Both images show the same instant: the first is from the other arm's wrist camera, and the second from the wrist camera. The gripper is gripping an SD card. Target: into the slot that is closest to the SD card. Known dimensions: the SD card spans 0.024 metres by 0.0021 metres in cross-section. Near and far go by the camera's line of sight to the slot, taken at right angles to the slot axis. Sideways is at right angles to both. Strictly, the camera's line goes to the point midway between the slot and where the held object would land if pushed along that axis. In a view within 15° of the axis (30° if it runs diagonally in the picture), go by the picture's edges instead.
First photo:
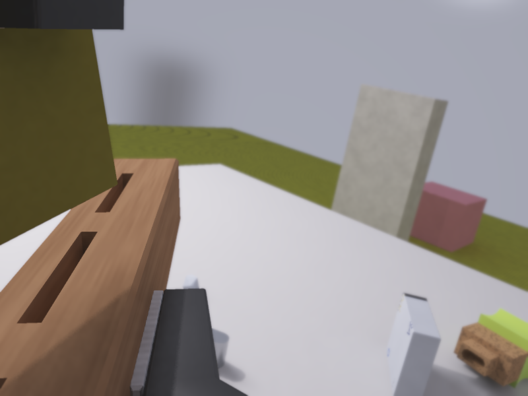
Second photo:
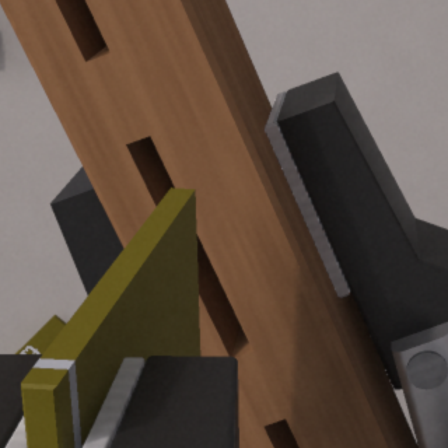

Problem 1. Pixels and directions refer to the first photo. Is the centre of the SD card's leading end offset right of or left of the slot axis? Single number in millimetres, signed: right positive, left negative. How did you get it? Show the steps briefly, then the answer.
Leading end at (50, 216), slot at (64, 268)
Gap along the axis ≈ 8.1 mm
Pushed straight in, it lands at (58, 278)
Its miss has a component of 7.4 px left
Scale that way ≈ 8.81 px/mm
Offset = 7.4 / 8.81 = 0.8 mm
=> -0.8
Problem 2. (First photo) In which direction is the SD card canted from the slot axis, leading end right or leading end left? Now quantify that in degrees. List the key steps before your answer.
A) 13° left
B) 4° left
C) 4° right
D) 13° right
Leading end at (50, 216)
20 mm back along its center line: (11, 34)
If it were straight, that would be at (27, 33)
The difference has a component of 16.3 px left
At about 10.85 px/mm, that's 16.3 / 10.85 = 1.5 mm
Its rear end leans asin(1.5 / 20) = 4° that way, so its leading end points right
=> C
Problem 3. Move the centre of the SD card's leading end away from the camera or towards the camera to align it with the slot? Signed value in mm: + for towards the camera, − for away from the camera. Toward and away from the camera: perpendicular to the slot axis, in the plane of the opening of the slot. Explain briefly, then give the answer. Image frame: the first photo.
The first photo: leading end at (50, 216), slot at (64, 268)
The second photo: leading end at (188, 311), slot at (192, 252)
Let g be the gap along the axis, d the offset away from the first photo's camera, and s the offset to the right in the first photo
s ≈ -0.8 mm
In the first photo it looks 6.3 mm out along the axis: 0.9 g + 0.43 d = 6.3
In the second photo it looks 1.9 mm across the axis (right is positive): -0.91 d + 0.41 s = 1.9
Solving: g = 8.2 mm, d = -2.4 mm
=> -2.4
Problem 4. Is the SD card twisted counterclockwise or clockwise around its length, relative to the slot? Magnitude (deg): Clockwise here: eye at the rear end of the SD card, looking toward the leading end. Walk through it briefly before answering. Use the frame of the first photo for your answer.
Across its leading end, its midline runs from (43, 215) to (58, 216)
Matched to the slot, that would run from (41, 216) to (59, 215)
So it's rolled about 23° clockwise
=> 23° clockwise
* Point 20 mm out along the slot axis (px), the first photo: (45, 109)
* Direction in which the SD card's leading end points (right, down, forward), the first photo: [0.06, 0.95, 0.32]
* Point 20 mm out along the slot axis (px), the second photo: (147, 351)
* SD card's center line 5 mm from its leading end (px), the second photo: (173, 338)
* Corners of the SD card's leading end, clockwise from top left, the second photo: (171, 187), (195, 188), (203, 424), (181, 423)
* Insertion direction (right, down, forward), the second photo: [-0.08, -0.31, 0.95]
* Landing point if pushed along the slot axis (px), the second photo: (203, 274)
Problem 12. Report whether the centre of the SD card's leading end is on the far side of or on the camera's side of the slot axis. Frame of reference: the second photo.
Far side
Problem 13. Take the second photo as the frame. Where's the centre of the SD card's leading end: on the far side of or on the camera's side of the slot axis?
Far side
